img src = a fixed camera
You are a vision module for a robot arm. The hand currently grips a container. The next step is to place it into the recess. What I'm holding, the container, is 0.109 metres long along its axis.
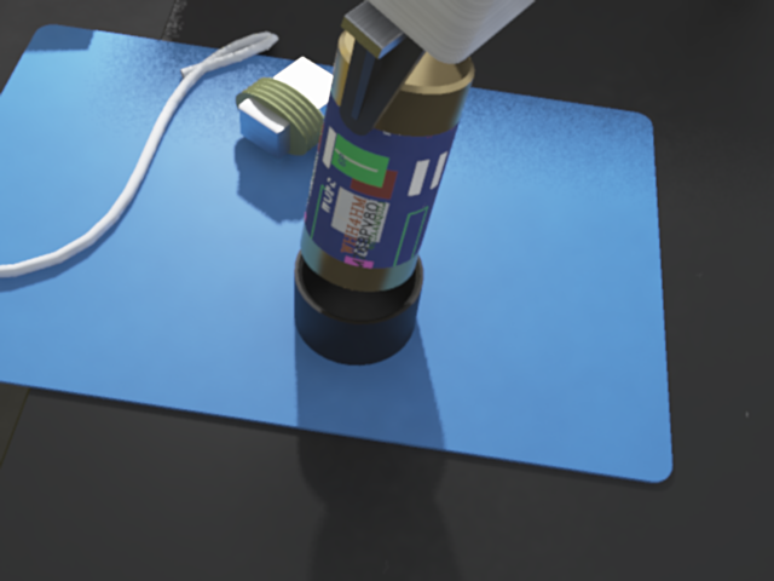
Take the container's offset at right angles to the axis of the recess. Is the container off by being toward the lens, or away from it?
Toward the lens, 4.8 mm.

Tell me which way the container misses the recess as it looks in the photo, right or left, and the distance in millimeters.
Left, 1.7 millimeters

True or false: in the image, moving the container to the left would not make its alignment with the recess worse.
False

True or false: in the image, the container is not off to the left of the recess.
False

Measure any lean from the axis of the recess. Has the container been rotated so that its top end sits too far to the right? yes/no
yes

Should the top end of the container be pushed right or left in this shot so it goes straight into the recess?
Left.

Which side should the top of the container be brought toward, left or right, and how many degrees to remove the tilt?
Left, 7°

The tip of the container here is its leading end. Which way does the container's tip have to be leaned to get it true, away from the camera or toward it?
Away
